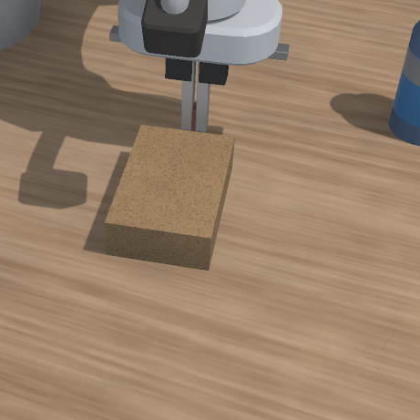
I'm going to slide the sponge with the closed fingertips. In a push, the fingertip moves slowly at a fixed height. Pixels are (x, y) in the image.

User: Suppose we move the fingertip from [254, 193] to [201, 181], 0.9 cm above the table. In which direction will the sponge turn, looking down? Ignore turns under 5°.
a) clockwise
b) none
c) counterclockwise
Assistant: c
